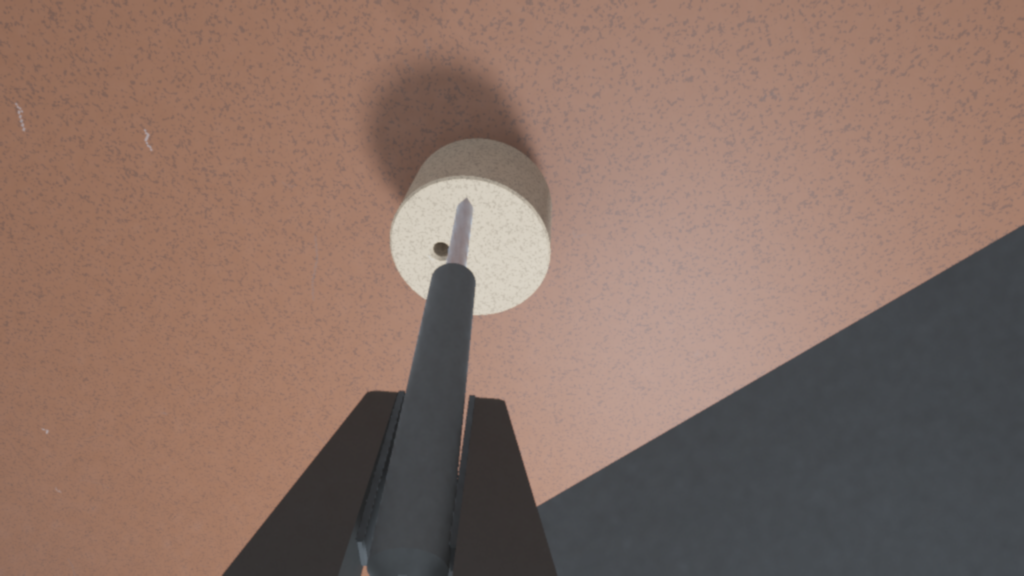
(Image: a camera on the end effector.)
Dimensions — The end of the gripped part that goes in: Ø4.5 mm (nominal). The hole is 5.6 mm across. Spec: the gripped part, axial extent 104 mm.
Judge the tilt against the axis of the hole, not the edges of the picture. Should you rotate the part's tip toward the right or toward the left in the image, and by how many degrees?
Toward the right, 4°
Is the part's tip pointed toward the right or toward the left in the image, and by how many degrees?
Toward the left, 4°
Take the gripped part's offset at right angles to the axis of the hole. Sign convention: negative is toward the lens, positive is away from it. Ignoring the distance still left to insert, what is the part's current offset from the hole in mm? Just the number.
-27.1
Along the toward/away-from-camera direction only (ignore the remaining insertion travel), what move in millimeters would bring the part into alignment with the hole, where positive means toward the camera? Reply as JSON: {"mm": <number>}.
{"mm": -27.1}
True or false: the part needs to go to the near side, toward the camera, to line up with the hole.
False
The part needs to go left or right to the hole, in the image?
Left
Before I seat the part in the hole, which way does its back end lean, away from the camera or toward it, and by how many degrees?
Toward the camera, by 3 degrees.
